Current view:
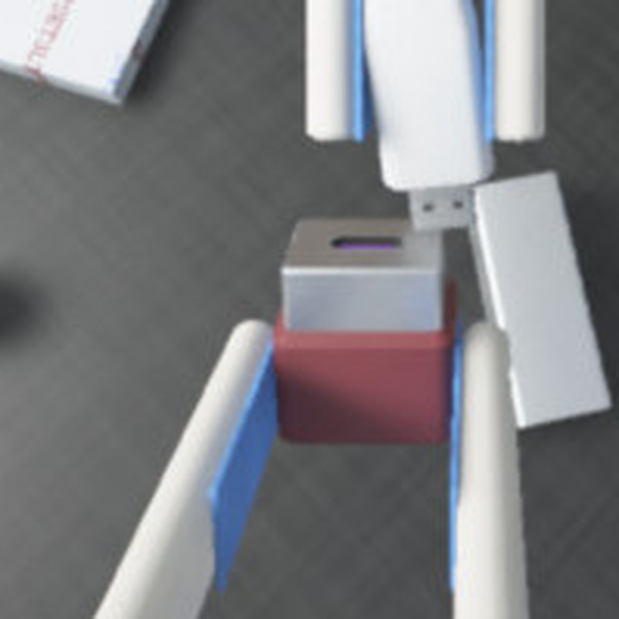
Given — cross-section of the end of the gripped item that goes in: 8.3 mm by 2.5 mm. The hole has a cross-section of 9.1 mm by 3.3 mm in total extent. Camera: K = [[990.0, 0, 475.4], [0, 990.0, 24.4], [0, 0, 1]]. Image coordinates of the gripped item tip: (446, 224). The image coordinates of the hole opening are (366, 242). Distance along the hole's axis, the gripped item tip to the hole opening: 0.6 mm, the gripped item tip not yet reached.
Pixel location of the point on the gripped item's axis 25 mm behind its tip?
(421, 37)
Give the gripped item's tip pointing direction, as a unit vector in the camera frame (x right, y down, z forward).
[0.11, 0.95, 0.28]
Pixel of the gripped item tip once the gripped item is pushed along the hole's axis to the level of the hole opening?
(446, 229)
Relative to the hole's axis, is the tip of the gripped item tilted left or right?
Right
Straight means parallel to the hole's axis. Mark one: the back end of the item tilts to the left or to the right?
left
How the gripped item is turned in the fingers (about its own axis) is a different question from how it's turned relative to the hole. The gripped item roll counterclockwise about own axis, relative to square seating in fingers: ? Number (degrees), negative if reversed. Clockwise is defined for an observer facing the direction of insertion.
0
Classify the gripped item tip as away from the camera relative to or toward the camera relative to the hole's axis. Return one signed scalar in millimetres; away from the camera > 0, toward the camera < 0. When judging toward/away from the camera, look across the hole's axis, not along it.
3
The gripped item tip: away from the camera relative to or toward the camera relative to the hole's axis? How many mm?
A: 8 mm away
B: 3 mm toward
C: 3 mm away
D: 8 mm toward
C
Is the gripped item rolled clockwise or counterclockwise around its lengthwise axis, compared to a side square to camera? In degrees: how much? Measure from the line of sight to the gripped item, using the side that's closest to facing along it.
Clockwise, 6°
